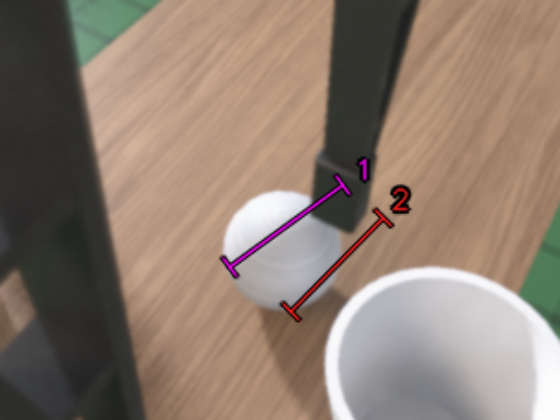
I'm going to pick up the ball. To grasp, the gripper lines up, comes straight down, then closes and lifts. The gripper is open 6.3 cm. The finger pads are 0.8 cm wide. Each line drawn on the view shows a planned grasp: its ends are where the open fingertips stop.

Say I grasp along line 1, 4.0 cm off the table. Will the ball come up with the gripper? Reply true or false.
false
